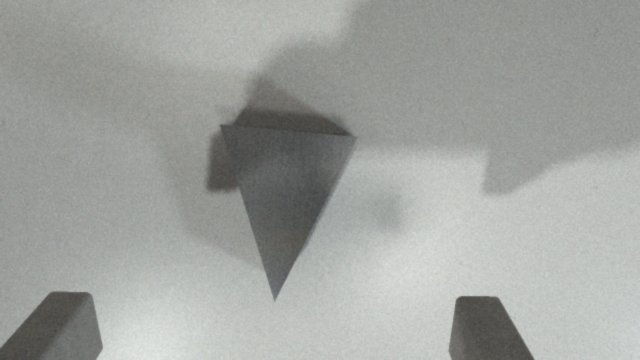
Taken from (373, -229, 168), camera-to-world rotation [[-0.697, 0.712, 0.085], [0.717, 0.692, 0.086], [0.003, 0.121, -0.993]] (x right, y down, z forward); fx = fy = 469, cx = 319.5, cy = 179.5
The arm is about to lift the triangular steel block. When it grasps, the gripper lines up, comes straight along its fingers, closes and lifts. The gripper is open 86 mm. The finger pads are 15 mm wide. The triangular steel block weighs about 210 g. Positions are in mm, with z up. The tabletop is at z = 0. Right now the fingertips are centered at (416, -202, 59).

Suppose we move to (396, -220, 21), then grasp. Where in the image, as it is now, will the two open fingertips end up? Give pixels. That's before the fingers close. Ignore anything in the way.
(152, 192) and (423, 195)

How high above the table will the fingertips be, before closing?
21 mm

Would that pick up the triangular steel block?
No
